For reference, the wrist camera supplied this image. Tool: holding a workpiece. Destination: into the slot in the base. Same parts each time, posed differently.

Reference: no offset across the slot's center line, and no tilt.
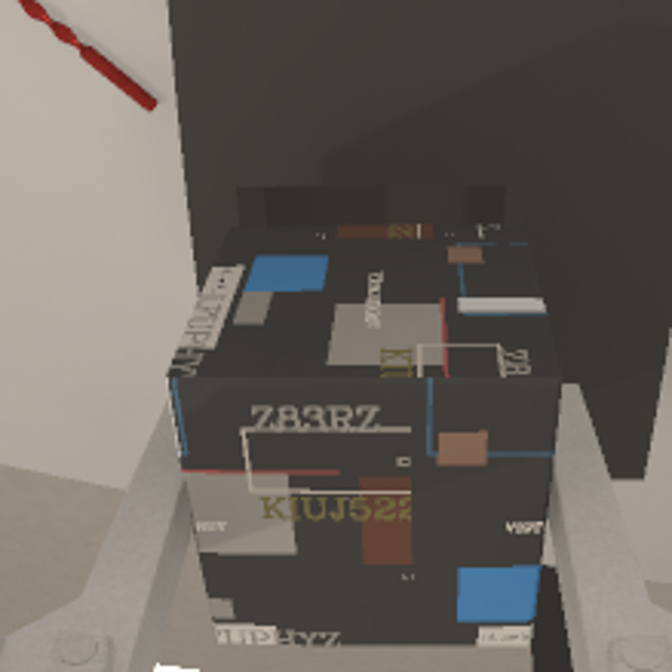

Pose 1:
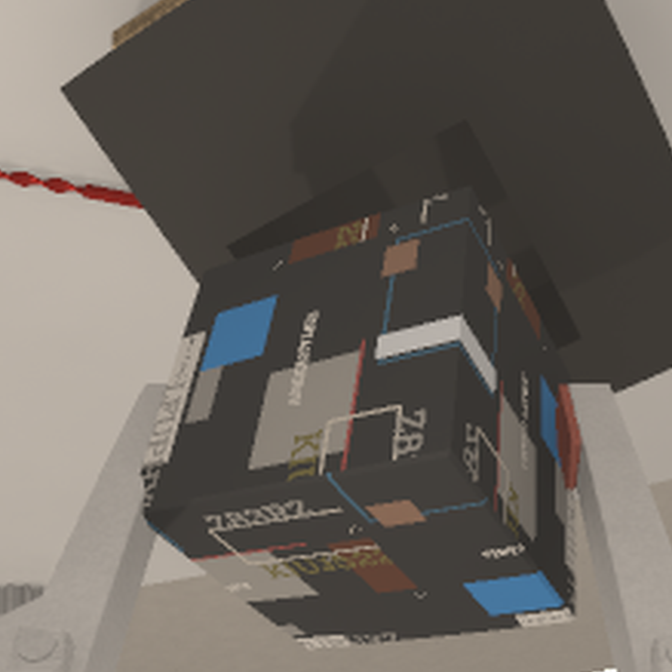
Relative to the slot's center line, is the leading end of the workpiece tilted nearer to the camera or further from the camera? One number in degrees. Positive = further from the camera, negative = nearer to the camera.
-18.6
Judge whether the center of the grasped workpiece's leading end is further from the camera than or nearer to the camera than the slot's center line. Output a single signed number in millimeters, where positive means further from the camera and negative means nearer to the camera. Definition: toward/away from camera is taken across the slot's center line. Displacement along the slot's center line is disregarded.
-3.6
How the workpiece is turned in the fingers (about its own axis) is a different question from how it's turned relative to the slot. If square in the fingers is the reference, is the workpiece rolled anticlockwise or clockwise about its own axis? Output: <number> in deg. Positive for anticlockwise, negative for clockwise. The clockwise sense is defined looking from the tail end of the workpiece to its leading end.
+25.4
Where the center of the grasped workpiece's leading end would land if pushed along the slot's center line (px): (397, 275)

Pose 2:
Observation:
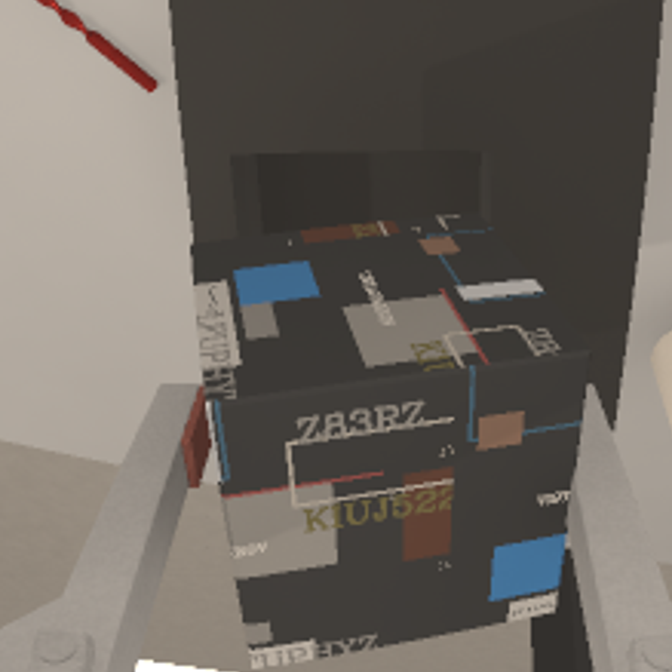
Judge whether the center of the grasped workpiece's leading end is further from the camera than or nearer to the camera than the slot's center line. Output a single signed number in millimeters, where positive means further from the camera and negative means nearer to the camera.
+1.1
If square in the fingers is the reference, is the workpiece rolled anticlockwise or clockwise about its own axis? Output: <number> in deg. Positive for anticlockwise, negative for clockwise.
0.0
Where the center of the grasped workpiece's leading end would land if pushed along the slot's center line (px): (352, 273)
